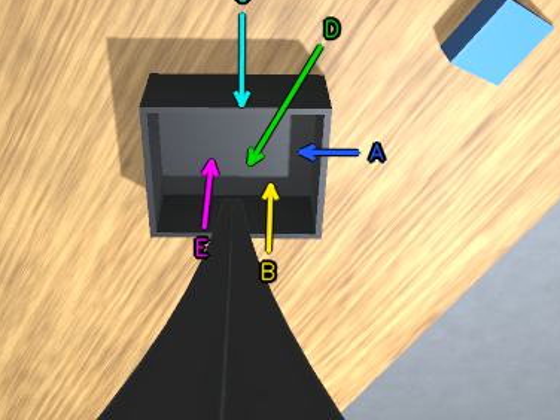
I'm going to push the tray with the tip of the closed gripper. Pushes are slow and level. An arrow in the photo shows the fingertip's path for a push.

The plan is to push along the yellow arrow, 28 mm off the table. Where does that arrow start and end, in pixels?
From [268, 250] to [270, 185]

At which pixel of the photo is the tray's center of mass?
[236, 151]

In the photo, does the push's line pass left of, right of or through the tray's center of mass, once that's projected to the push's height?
Right of it

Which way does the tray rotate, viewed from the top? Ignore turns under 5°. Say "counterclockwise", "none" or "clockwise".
counterclockwise
